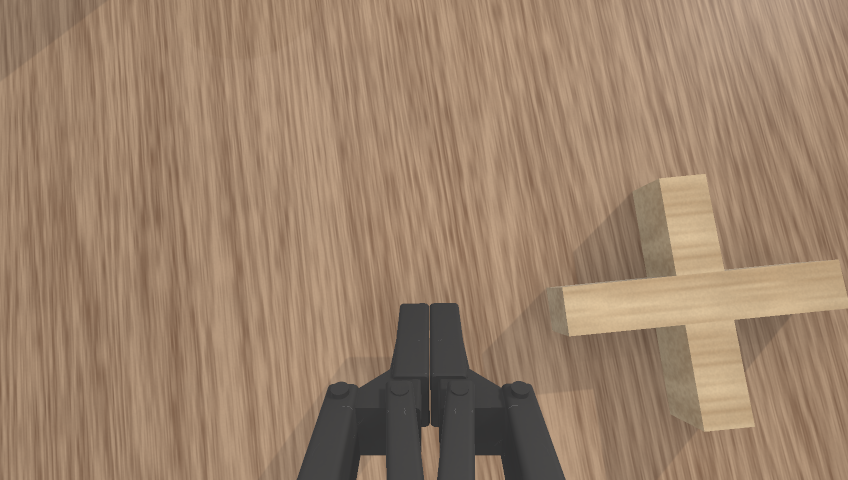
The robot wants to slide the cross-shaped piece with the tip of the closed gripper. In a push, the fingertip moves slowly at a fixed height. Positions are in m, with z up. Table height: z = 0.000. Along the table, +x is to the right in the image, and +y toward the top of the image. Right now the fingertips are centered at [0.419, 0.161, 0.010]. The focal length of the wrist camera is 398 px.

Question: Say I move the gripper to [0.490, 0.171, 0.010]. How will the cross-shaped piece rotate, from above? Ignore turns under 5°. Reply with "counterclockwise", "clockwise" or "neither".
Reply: neither
